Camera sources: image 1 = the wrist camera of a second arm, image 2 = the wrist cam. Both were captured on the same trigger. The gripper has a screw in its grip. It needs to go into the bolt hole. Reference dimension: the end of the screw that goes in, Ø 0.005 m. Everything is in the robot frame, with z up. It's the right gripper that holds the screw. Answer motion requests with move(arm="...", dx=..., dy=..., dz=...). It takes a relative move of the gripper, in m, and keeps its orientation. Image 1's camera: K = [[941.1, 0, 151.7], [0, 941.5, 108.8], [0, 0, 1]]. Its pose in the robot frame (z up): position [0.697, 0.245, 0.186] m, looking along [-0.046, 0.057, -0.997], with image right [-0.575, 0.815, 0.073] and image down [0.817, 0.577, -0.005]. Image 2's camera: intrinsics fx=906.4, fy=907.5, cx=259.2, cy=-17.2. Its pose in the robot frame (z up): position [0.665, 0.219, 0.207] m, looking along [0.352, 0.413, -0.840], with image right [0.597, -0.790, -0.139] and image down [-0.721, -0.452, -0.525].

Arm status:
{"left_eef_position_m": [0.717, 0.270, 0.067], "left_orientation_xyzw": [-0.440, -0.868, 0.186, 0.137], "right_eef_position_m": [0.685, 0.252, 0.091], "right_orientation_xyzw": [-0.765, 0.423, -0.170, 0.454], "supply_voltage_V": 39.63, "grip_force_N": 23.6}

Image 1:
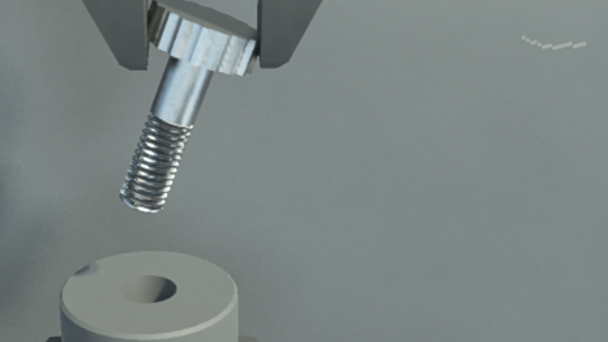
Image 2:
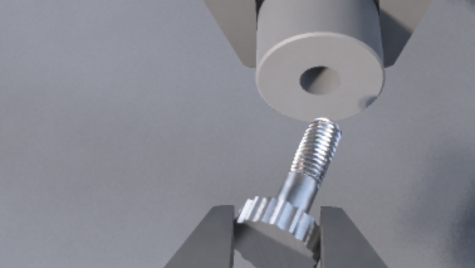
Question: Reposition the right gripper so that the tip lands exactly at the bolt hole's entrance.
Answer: move(arm="right", dx=0.008, dy=0.007, dz=-0.005)
